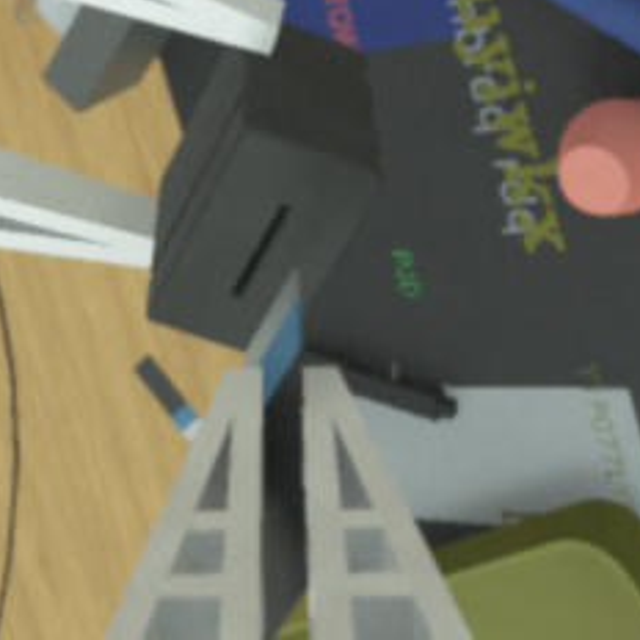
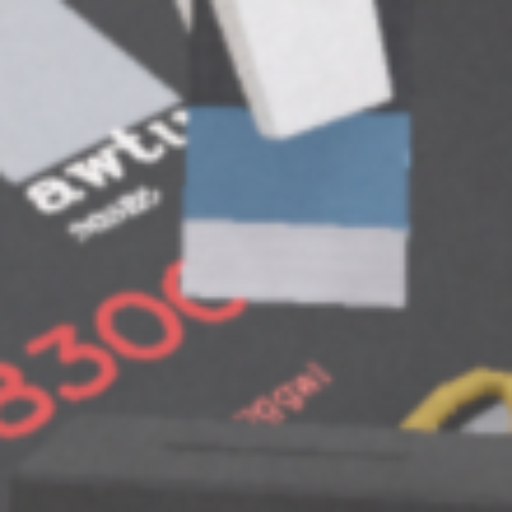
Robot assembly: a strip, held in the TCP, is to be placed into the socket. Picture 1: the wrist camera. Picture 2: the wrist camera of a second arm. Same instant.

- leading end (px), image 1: [270, 313]
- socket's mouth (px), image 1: [260, 252]
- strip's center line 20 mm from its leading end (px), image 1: [275, 494]
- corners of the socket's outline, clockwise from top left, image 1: [281, 205], [290, 208], [240, 297], [231, 294]
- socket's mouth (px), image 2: [283, 451]
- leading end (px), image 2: [292, 300]
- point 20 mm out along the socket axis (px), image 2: [289, 68]
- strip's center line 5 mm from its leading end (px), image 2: [295, 205]
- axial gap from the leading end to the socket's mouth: 8 mm
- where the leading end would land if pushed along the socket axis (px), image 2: [289, 447]
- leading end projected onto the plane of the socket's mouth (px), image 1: [270, 257]
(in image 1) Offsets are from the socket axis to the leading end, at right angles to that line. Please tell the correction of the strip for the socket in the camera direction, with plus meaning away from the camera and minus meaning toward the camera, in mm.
-1 mm
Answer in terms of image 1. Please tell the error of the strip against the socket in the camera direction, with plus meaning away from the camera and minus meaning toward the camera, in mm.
+1 mm
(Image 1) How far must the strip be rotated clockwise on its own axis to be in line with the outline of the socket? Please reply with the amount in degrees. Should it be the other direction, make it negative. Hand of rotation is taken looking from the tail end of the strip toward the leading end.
0
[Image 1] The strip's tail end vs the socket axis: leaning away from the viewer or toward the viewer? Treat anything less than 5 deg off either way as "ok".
ok
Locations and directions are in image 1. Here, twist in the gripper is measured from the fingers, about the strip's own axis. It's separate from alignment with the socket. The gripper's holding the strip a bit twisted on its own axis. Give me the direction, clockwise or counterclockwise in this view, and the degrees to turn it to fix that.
Counterclockwise, 24°
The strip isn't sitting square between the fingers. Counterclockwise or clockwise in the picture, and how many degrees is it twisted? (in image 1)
Clockwise, 24°
